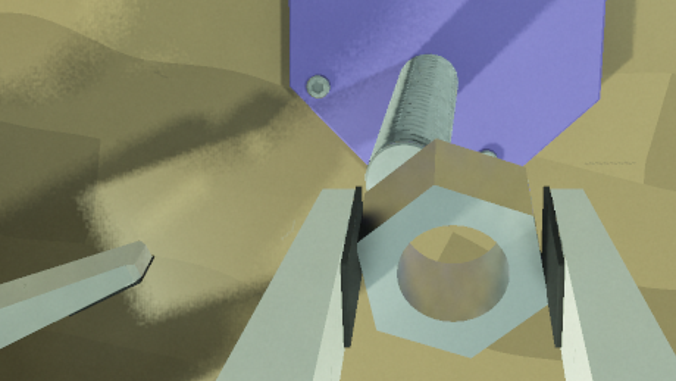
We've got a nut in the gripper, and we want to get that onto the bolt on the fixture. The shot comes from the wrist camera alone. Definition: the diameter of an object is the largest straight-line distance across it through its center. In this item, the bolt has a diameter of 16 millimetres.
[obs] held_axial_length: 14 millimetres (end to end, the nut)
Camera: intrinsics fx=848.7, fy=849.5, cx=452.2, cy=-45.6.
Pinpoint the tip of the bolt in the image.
(404, 181)
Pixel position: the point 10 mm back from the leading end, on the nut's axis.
(453, 258)
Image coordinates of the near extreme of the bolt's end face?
(410, 145)
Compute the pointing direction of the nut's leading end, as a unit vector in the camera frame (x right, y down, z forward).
[0.00, -0.28, 0.96]
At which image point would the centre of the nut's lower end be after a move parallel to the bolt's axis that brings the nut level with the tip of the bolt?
(459, 154)
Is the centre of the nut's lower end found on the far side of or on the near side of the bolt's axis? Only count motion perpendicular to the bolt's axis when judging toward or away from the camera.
near side
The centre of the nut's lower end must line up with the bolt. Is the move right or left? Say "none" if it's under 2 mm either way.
left
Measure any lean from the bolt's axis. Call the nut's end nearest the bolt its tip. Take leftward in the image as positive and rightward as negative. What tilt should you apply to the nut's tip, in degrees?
-3.7°
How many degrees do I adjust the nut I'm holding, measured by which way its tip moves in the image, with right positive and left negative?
3.7°
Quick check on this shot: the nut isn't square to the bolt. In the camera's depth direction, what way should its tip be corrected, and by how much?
Away from the camera, 6.4°
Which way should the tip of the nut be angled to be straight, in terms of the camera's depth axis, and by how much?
Away from the camera, 6.4°
